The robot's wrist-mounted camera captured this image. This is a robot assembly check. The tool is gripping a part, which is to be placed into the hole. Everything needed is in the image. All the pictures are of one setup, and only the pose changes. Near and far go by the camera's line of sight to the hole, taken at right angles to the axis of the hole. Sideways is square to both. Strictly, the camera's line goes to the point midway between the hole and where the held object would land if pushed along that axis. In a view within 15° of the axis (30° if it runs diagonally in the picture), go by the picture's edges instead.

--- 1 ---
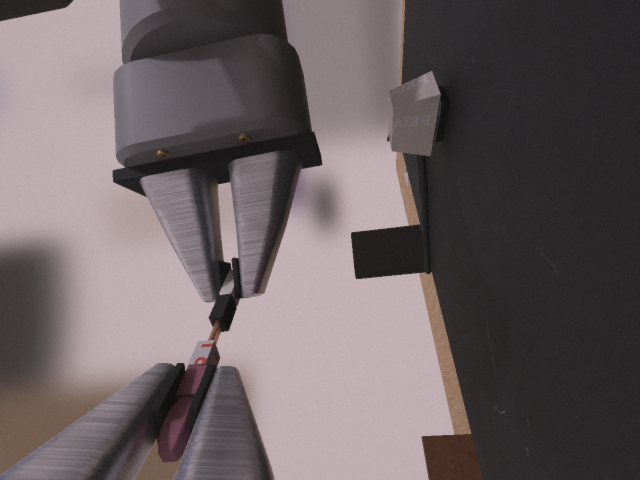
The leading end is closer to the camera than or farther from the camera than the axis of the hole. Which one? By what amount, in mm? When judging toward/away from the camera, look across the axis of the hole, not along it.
1.1 mm closer
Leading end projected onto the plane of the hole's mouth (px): (219, 323)
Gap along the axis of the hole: 0.2 mm

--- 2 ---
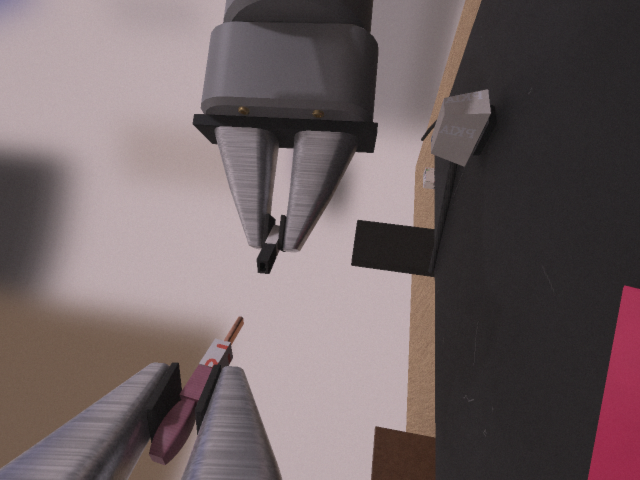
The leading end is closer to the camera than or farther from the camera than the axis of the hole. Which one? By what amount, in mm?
1.0 mm farther
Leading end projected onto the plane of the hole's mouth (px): (264, 269)
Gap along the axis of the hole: 29.9 mm

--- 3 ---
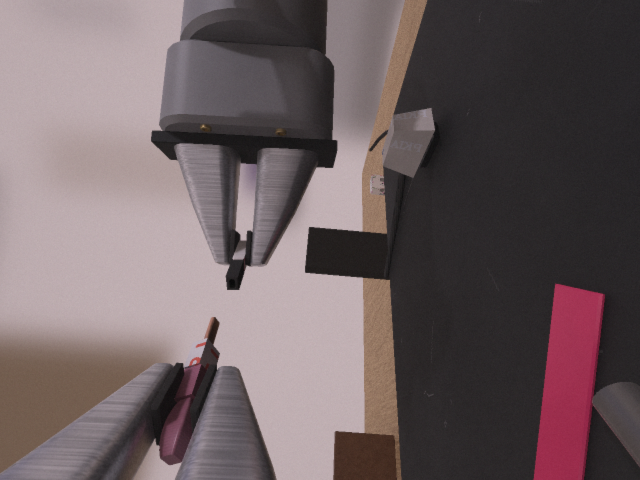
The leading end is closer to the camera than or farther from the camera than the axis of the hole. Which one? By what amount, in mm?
3.1 mm closer
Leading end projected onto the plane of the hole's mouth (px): (230, 277)
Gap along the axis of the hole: 25.9 mm

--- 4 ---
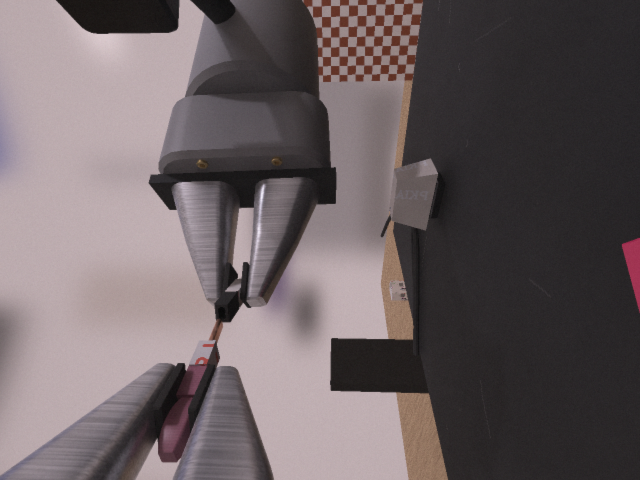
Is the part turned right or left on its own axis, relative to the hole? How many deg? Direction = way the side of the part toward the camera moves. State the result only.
0°
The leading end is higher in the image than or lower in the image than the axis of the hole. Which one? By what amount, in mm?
3.3 mm lower
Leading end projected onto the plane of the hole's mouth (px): (220, 322)
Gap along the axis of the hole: 0.8 mm
